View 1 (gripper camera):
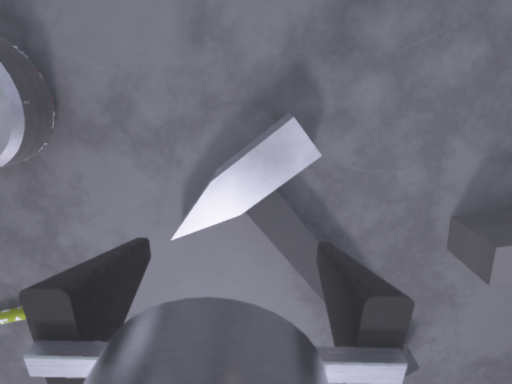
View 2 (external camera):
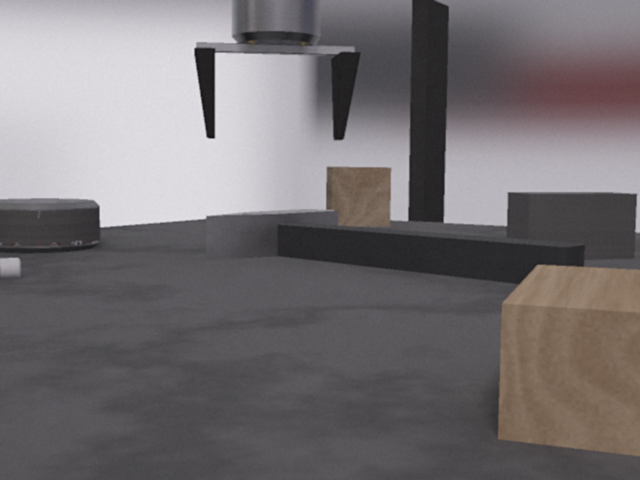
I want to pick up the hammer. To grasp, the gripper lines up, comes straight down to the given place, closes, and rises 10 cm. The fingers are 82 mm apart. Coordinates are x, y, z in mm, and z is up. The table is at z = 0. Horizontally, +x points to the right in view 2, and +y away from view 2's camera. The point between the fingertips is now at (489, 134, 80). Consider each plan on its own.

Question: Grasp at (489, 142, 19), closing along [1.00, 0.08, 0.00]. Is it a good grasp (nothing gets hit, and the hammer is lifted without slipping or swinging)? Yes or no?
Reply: No

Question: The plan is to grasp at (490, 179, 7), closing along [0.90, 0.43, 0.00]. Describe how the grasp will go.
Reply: It slips out as the fingers close.

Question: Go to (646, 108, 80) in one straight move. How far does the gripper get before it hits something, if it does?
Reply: All the way

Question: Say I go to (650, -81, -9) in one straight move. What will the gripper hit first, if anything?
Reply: The hammer

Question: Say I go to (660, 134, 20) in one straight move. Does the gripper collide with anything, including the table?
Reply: Yes.
